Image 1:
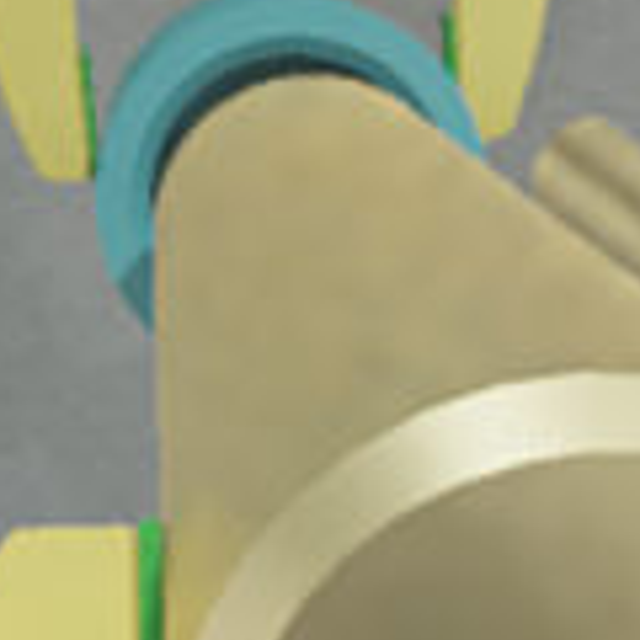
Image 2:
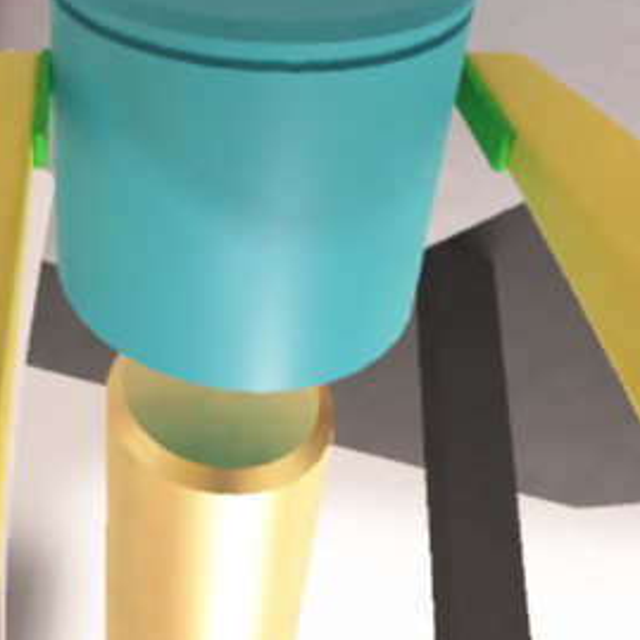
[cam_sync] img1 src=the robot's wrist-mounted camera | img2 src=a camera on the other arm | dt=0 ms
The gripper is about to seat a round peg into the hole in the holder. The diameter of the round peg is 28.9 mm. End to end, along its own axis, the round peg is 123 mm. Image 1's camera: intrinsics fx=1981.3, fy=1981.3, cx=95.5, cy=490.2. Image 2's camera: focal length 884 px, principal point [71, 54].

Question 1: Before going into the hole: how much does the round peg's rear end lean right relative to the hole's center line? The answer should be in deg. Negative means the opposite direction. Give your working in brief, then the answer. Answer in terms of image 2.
Tip at [219, 384]
50 mm back along its center line: [198, 619]
If it were straight, that would be at [199, 619]
The difference has a component of 0.8 px left
At about 6.69 px/mm, that's 0.8 / 6.69 = 0.1 mm
Its rear end leans asin(0.1 / 50) = 0° that way
So: 0
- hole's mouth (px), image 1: [290, 199]
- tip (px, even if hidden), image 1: [307, 231]
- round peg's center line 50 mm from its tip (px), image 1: [364, 344]
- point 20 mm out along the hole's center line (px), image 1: [306, 229]
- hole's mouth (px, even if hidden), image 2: [230, 255]
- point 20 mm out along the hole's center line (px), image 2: [219, 378]
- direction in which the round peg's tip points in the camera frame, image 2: [-0.01, -0.89, -0.45]
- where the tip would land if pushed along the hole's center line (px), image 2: [230, 254]
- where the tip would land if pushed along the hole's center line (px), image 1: [290, 199]
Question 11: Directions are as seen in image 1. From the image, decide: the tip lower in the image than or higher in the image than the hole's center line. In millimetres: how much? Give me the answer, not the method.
lower, 0.1 mm
